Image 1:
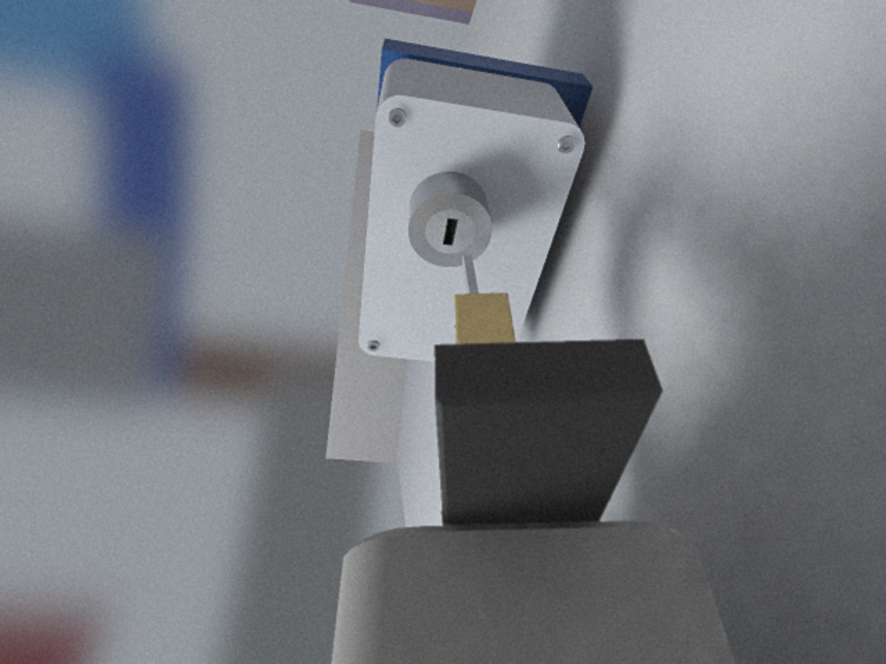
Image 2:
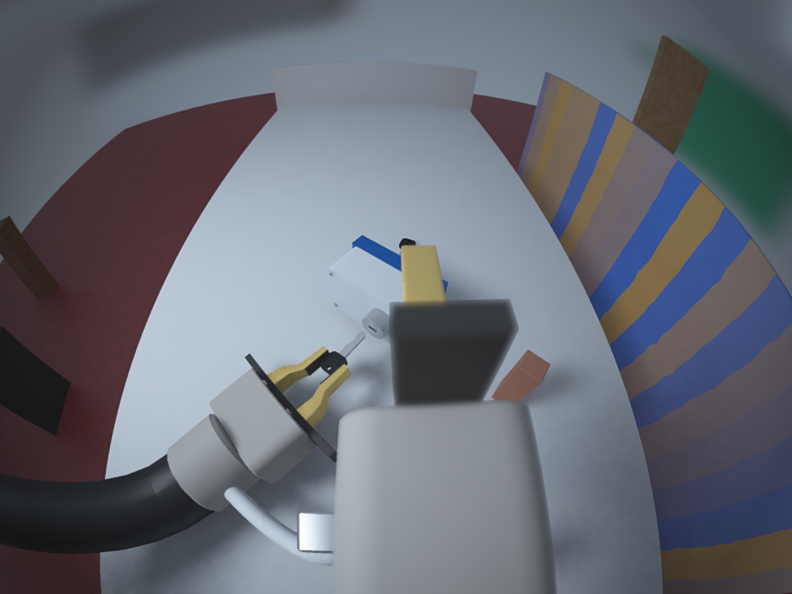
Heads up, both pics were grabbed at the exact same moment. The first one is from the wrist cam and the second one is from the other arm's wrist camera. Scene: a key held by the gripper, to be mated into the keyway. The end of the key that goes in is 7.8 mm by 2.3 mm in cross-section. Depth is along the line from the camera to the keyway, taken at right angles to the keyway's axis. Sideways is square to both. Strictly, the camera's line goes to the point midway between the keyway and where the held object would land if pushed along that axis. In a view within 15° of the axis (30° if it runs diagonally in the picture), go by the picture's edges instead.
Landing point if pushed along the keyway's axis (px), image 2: (367, 328)
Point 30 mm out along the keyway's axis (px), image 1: (454, 298)
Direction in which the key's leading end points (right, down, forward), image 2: [0.61, -0.63, 0.48]

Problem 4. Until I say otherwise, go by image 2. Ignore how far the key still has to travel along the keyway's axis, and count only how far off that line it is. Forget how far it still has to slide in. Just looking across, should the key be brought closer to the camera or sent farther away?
closer

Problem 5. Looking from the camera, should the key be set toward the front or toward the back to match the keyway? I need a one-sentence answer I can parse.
It should be set toward the front.
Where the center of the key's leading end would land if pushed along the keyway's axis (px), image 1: (465, 252)

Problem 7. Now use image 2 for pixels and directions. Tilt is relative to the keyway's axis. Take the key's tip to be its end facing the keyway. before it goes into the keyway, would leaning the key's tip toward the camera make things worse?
yes

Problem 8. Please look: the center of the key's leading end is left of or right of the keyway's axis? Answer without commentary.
Left
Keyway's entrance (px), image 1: (450, 232)
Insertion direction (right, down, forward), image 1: [-0.03, -0.66, 0.75]
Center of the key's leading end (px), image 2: (364, 332)

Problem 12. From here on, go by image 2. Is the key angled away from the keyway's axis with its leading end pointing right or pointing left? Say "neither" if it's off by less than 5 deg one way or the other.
neither
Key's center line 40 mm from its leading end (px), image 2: (331, 365)

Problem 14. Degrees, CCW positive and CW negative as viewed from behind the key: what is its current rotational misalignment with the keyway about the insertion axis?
11.0°

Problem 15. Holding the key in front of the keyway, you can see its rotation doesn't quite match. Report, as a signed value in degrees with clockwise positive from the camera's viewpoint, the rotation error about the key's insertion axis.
-11.0 degrees
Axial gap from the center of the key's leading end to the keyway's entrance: 4.4 mm
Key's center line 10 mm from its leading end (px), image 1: (470, 282)
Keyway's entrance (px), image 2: (372, 329)
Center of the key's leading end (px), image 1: (466, 260)
